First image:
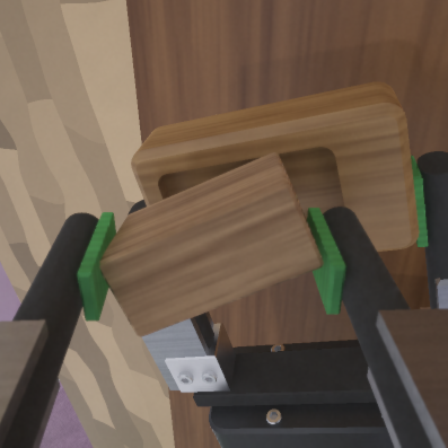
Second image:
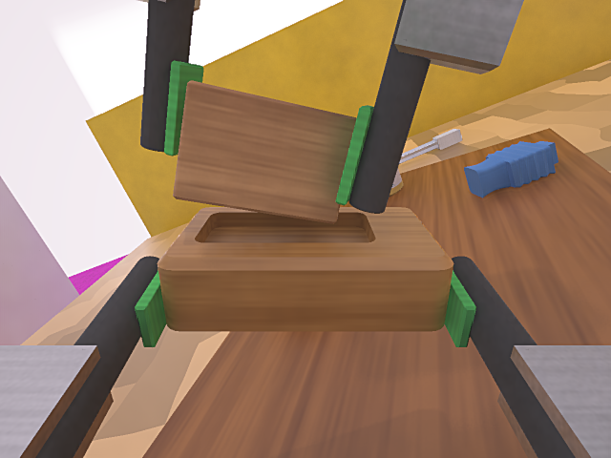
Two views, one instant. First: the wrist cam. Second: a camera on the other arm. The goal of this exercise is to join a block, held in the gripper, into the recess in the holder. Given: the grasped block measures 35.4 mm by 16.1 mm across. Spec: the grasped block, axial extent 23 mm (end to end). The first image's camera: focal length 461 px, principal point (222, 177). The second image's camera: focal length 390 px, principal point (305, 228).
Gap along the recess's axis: 5 mm
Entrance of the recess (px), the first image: (250, 201)
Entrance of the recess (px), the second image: (286, 225)

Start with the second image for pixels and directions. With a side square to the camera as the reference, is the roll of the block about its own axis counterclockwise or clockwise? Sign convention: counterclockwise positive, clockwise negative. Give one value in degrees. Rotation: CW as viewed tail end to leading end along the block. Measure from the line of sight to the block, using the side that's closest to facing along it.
+5.3

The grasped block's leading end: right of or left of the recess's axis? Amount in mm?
Left, 7 mm

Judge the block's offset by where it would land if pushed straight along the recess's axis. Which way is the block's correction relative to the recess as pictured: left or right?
Right
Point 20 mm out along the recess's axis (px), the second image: (285, 139)
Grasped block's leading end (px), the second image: (255, 205)

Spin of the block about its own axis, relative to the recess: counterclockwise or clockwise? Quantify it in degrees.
Counterclockwise, 9.9 deg

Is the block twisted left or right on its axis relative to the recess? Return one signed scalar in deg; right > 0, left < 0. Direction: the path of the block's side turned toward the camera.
+9.9
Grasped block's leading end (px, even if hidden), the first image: (215, 216)
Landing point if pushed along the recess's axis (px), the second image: (256, 225)

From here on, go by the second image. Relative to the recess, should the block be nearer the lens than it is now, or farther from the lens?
Nearer

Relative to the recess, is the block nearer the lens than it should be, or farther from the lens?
Farther
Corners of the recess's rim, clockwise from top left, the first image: (154, 176), (333, 144), (348, 227), (181, 248)

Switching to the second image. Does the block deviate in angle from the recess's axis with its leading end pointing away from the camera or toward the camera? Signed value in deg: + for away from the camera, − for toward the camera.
-8.6

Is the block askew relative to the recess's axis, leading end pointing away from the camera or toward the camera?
Toward

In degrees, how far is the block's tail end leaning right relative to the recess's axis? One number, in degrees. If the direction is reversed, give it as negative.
+12.0

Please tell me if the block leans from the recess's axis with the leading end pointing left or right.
Left
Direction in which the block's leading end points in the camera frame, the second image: [-0.19, 0.96, 0.20]

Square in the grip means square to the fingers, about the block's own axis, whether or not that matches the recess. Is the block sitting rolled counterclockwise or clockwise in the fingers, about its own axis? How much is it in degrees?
Counterclockwise, 23.7 deg
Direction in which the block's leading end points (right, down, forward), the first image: [0.03, -0.28, 0.96]
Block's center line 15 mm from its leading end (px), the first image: (211, 245)
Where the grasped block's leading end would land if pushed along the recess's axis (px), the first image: (219, 204)
